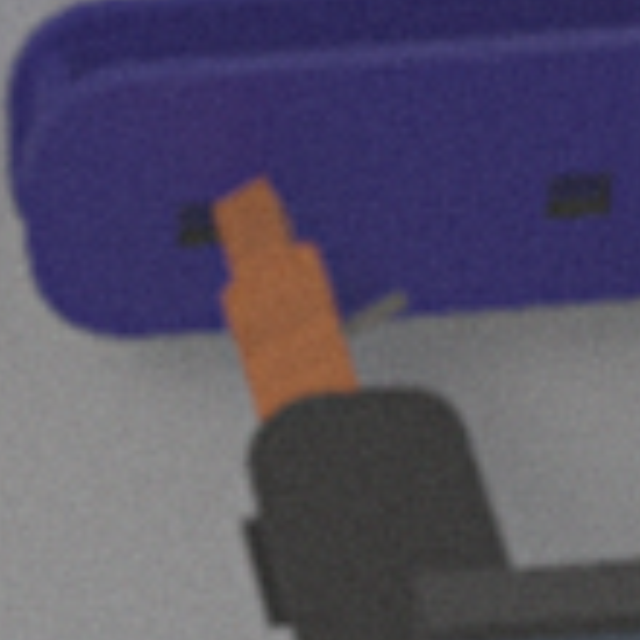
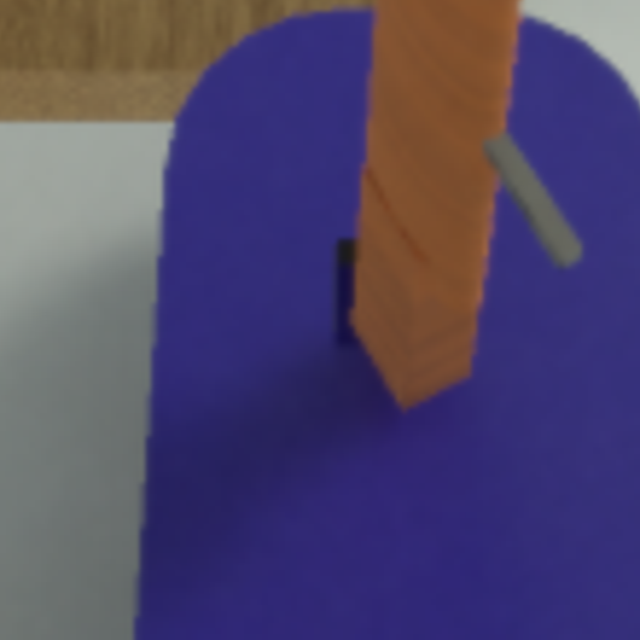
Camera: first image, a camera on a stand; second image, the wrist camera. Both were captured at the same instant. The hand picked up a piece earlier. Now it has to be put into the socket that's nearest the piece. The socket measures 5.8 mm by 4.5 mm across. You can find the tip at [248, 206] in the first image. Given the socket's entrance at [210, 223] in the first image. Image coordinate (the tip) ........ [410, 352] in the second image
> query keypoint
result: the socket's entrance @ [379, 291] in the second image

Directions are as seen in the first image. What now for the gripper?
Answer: Swing the piece's back end 2 deg away from the camera, pivoting on its tip. Turn it 30 deg clockwise, as seen from its back end. Move the piece 0.0036 m left and 0.0007 m away from the camera. Then guide it straight in.
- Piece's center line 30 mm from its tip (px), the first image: [298, 370]
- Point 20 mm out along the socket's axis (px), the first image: [244, 340]
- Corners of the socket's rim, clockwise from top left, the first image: [178, 203], [243, 198], [243, 243], [177, 248]
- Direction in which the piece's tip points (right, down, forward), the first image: [-0.09, -0.62, 0.78]
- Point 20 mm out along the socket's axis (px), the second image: [376, 93]
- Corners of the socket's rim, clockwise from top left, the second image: [336, 237], [424, 237], [424, 346], [334, 346]
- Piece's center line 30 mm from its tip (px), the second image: [441, 35]
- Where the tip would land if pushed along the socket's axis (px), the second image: [410, 354]
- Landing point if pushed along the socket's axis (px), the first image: [248, 205]
